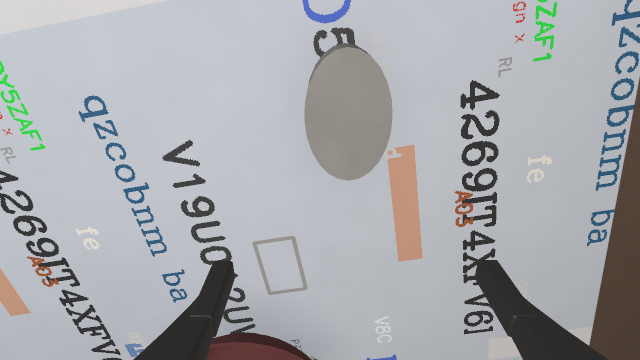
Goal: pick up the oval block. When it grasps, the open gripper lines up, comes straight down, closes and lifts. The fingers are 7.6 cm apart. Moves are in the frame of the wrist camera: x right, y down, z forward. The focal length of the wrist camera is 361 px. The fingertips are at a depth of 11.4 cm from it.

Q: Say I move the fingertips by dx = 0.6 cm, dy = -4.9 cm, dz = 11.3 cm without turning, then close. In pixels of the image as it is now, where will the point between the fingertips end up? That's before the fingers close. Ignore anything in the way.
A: [346, 145]

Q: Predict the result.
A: It's held firmly, and lifts cleanly.
